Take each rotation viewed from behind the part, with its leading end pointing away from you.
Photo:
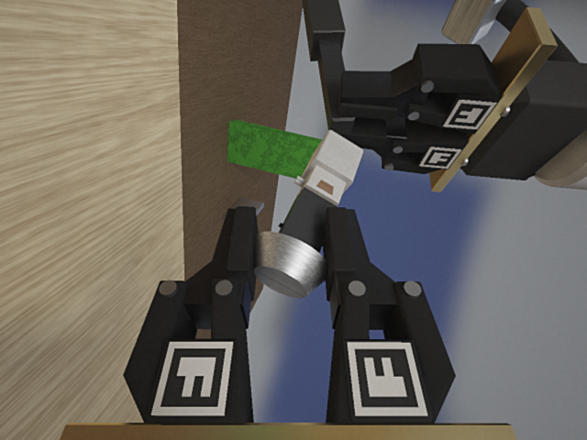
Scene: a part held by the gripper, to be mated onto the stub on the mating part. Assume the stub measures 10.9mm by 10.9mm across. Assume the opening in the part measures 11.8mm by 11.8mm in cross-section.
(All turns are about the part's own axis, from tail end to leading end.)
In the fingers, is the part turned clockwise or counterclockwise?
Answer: clockwise

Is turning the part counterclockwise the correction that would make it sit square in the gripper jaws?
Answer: yes
